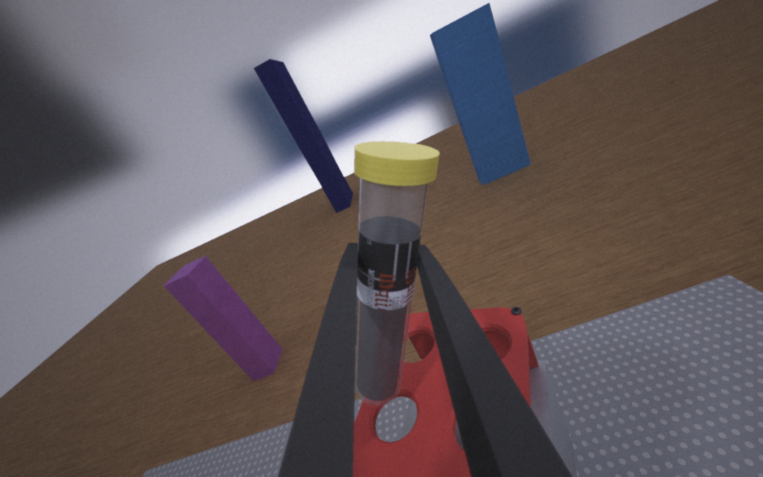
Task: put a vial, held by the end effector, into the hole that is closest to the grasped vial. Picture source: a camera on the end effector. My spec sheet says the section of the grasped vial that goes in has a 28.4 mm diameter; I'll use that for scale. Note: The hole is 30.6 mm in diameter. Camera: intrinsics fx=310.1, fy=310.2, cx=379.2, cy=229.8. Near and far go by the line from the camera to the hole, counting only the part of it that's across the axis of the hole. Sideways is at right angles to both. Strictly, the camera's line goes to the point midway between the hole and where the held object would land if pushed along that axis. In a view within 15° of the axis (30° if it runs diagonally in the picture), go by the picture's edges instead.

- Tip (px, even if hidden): [376, 384]
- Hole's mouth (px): [393, 414]
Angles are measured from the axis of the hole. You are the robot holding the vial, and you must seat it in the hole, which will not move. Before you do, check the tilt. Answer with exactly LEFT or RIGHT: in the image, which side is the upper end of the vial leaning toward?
RIGHT
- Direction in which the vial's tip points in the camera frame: [-0.06, 0.89, 0.44]
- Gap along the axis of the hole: 28.0 mm
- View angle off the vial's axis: 37°
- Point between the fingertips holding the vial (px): [386, 248]
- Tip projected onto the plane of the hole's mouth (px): [395, 411]
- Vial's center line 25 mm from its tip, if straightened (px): [358, 357]
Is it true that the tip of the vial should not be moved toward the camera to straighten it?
No
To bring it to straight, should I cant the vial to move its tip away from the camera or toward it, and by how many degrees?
Tip toward the camera, 15°
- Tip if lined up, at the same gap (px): [374, 387]
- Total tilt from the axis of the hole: 28°
